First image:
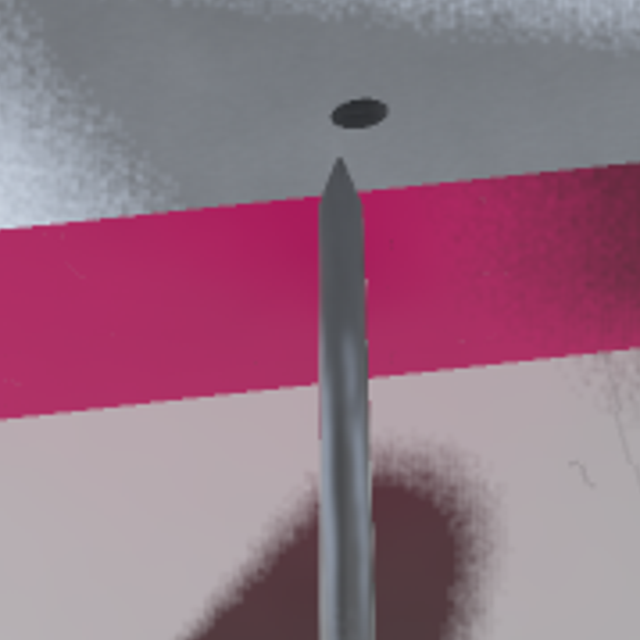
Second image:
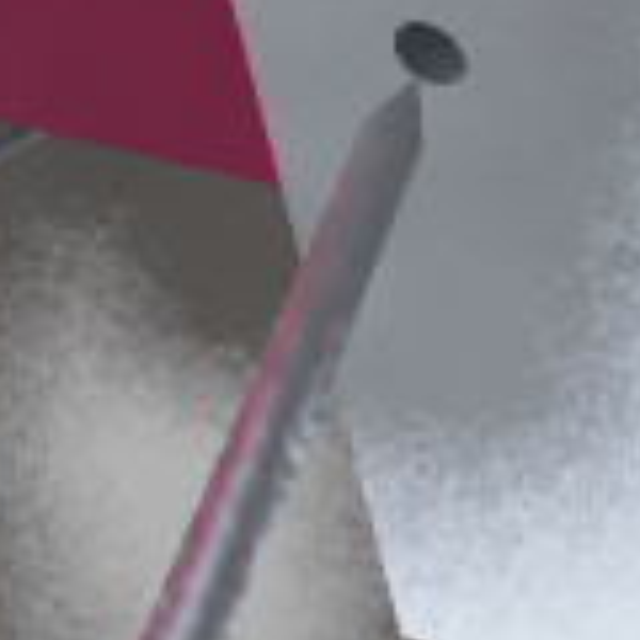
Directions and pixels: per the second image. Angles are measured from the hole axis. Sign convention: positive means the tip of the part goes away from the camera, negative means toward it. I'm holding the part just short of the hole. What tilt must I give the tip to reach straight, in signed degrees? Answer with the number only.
-14

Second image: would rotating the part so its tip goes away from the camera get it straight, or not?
no

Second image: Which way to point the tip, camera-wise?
Toward the camera.

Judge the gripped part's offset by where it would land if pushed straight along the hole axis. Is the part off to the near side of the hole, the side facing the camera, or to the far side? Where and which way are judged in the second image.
near

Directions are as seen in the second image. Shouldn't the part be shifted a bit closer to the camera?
No

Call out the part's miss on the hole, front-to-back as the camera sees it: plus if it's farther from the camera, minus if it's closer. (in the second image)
-2.4 mm

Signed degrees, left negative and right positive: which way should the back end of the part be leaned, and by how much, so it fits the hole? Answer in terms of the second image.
-9°

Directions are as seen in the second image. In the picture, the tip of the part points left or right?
left
